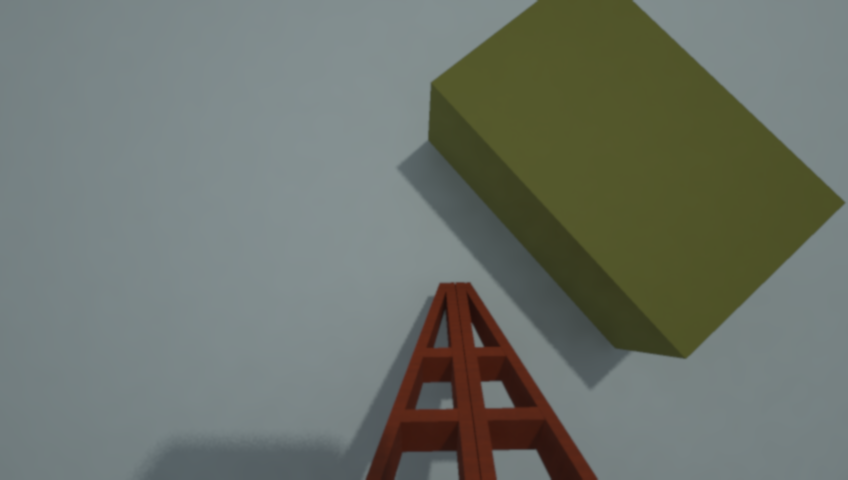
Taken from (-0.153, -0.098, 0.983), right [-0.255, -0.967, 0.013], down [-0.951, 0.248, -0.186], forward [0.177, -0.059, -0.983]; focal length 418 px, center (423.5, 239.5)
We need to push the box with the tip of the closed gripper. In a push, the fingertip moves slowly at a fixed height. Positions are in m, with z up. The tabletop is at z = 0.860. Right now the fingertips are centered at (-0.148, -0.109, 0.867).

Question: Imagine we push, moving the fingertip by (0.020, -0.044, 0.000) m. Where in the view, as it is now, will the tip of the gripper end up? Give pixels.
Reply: (582, 187)

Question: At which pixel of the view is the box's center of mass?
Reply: (603, 166)

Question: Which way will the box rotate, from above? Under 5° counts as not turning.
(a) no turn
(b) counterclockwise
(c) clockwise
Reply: a

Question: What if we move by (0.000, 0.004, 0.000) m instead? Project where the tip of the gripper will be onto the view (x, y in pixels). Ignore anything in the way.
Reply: (438, 295)

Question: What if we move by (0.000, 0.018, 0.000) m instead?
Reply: (391, 307)

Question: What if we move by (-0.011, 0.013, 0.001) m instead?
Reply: (419, 344)

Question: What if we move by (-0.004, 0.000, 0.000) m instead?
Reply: (458, 306)
